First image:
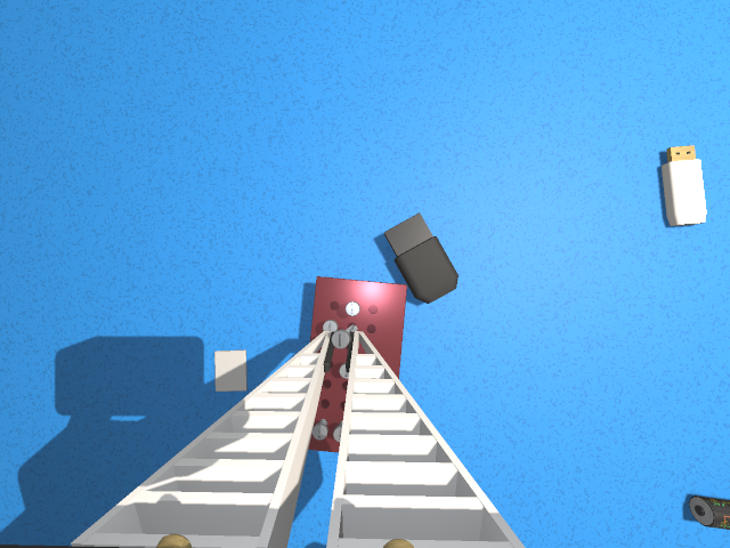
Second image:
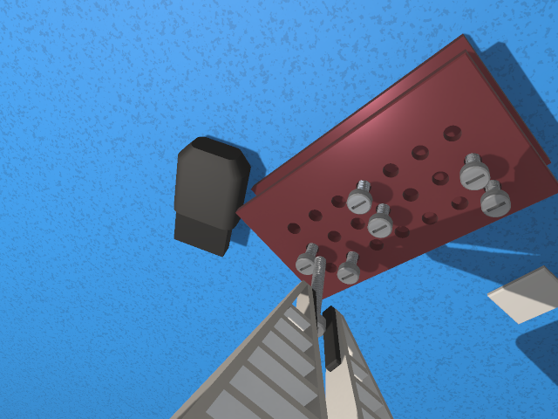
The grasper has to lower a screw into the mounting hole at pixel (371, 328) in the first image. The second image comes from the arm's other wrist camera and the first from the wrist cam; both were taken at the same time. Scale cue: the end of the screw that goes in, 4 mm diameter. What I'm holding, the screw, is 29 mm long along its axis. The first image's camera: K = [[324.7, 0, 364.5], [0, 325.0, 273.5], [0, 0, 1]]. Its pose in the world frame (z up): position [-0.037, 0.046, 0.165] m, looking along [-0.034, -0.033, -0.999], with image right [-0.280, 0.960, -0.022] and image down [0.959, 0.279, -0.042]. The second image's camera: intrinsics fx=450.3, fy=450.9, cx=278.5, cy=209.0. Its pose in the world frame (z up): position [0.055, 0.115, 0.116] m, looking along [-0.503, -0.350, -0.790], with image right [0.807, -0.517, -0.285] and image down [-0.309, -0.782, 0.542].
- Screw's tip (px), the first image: (353, 328)
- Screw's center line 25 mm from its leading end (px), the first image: (342, 338)
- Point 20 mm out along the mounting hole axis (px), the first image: (371, 334)
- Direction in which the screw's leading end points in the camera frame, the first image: [0.16, 0.00, 0.99]
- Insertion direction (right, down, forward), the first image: [0.02, 0.04, 1.00]
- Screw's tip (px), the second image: (320, 260)
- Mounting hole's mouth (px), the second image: (315, 215)
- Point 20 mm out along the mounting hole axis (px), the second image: (301, 250)
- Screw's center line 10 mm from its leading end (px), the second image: (317, 282)
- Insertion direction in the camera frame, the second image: [0.29, -0.54, 0.79]
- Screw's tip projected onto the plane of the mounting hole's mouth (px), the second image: (329, 234)
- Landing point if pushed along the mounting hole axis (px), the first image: (355, 325)

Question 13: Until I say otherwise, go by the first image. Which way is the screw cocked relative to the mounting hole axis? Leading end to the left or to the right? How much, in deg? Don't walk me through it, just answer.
Right, 8°

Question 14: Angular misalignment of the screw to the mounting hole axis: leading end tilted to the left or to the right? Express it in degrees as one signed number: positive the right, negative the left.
8

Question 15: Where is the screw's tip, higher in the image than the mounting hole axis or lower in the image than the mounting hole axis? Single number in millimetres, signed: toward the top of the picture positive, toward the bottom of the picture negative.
2

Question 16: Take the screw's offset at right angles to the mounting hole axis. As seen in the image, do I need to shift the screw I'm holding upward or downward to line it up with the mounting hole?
downward

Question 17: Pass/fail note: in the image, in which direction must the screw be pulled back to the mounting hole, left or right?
Right

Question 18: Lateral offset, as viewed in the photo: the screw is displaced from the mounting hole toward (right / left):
Left

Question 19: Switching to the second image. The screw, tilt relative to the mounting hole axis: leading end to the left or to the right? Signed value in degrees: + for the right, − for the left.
-8

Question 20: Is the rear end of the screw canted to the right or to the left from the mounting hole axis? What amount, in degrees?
Right, 8°

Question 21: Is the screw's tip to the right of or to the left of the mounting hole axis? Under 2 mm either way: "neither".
Right
